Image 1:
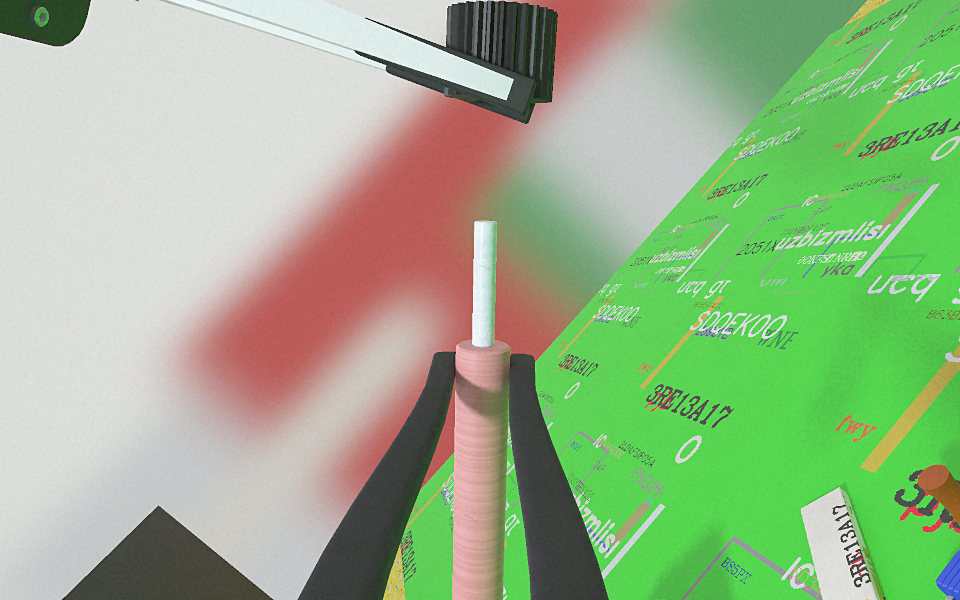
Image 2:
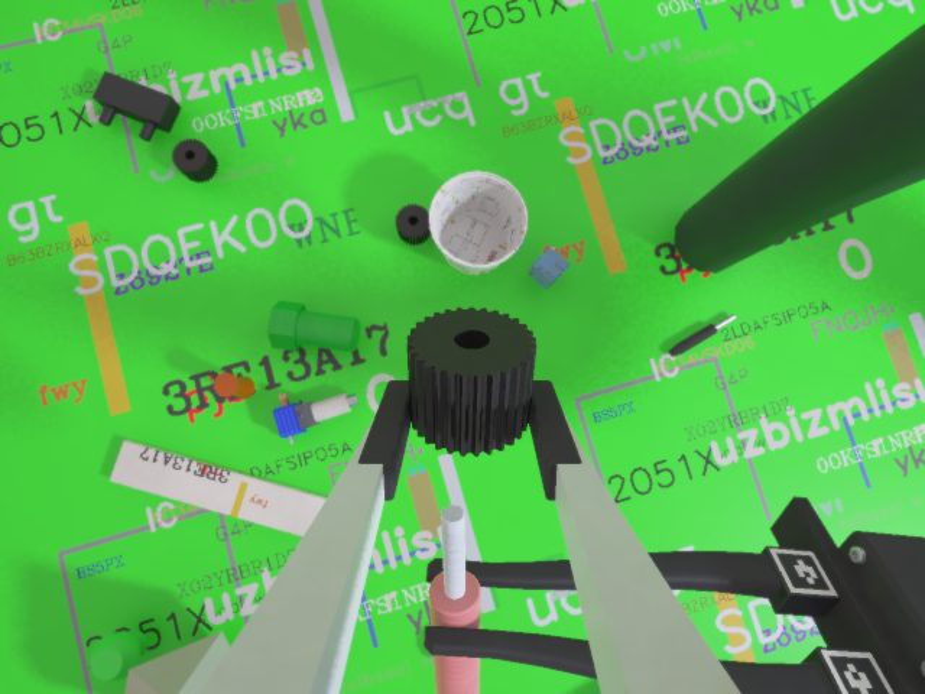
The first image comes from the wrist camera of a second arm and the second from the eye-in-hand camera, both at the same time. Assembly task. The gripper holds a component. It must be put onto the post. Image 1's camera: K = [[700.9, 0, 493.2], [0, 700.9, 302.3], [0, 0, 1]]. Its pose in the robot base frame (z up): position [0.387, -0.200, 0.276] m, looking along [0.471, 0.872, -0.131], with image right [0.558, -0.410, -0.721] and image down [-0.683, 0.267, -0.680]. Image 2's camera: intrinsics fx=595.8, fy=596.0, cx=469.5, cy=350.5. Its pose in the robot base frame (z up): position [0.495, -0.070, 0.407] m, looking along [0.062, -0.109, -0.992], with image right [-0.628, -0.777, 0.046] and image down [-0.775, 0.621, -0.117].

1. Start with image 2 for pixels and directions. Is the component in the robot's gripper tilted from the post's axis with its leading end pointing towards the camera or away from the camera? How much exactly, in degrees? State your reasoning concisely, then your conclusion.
Leading end at (469, 414)
10 mm back along its center line: (470, 375)
If it were straight, that would be at (469, 376)
The difference has a component of 0.9 px away from the camera
At about 3.19 px/mm, that's 0.9 / 3.19 = 0.3 mm
Its back end leans asin(0.3 / 10) = 2° that way, so its leading end points towards the camera
Answer: Towards, 2°
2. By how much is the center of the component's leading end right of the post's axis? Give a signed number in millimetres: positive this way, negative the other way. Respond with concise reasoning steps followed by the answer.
Leading end at (469, 414), post at (452, 513)
Gap along the axis ≈ 27.8 mm
Pushed straight on, it lands at (469, 504)
Its miss has a component of 16.9 px right
Scale that way ≈ 4.36 px/mm
Offset = 16.9 / 4.36 = 3.9 mm
Answer: 3.9
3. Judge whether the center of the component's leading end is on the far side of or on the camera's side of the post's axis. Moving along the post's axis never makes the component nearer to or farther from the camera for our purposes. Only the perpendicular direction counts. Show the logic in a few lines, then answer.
Image 2: leading end at (469, 414), post at (452, 513)
Image 1: leading end at (498, 98), post at (485, 221)
Let g be the gap along the axis, d the offset away from image 2's camera, and s the offset to the right in image 2
s ≈ 3.9 mm
In image 2 it looks 19.2 mm out along the axis: 0.63 g + 0.78 d - 0.02 s = 19.2
In image 1 it looks 27.4 mm out along the axis: 1.0 g - 0.08 s = 27.4
Solving: g = 27.7 mm, d = 2.3 mm
Answer: Far side
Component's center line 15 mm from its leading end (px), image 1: (501, 28)
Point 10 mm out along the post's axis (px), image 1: (486, 178)
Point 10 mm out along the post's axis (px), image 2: (452, 483)
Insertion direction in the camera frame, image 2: [0.00, 0.81, 0.59]
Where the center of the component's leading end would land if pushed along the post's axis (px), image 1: (495, 222)
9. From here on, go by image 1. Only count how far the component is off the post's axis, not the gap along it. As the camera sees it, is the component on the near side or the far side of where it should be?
the near side
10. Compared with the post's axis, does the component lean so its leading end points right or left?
Left
